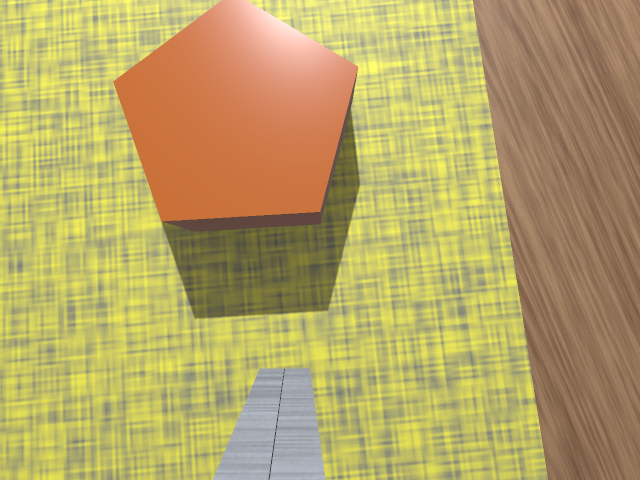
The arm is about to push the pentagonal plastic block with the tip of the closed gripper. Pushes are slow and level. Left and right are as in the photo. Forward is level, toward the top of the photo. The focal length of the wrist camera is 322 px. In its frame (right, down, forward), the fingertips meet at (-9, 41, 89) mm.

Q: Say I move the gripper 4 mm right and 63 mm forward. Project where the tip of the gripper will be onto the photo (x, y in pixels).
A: (300, 164)

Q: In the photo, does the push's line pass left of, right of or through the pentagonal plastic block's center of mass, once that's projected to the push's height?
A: Right of it

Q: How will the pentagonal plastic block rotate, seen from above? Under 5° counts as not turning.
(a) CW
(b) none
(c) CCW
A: c
